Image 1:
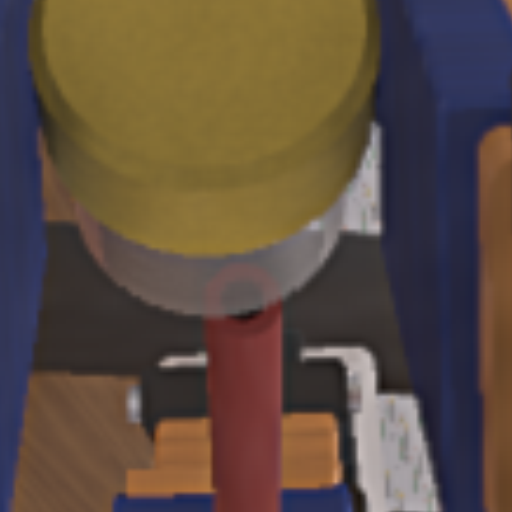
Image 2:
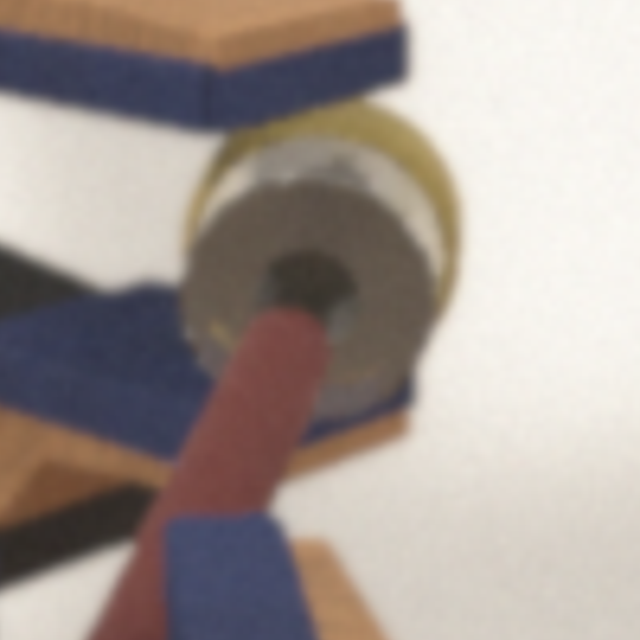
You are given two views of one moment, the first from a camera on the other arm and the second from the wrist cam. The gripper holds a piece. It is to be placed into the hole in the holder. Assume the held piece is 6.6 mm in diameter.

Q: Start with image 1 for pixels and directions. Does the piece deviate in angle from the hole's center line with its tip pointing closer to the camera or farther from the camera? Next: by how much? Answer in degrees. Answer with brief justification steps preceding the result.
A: Tip at [242, 299]
30 mm back along its center line: [245, 451]
If it were straight, that would be at [244, 433]
The difference has a component of 19.0 px closer to the camera
At about 10.68 px/mm, that's 19.0 / 10.68 = 1.8 mm
Its tail end leans asin(1.8 / 30) = 3° that way, so its tip points farther from the camera
So: 3° farther

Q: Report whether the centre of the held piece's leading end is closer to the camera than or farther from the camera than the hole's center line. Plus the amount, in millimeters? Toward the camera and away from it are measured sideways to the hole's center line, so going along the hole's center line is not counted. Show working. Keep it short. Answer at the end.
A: Image 1: tip at [242, 299], hole at [210, 186]
Image 2: tip at [286, 352], hole at [307, 299]
Let g be the gap along the axis, d the offset away from image 1's camera, and s the offset to the right in image 1
s ≈ 2.3 mm
In image 1 it looks 9.2 mm out along the axis: 0.45 g - 0.89 d + 0.02 s = 9.2
In image 2 it looks -0.5 mm across the axis (right is positive): 0.96 d - 0.28 s = -0.5
Solving: g = 20.6 mm, d = 0.2 mm
So: 0.2 mm farther

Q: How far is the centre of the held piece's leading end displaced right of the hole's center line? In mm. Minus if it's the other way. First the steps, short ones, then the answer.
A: Tip at [242, 299], hole at [210, 186]
Gap along the axis ≈ 20.7 mm
Pushed straight in, it lands at [241, 184]
Its miss has a component of 30.9 px right
Scale that way ≈ 13.23 px/mm
Offset = 30.9 / 13.23 = 2.3 mm
So: +2.3
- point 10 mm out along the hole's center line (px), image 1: [212, 245]
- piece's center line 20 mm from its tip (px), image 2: [242, 447]
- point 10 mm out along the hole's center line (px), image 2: [297, 338]
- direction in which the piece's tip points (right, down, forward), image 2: [0.27, -0.23, 0.94]
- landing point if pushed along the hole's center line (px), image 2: [308, 271]
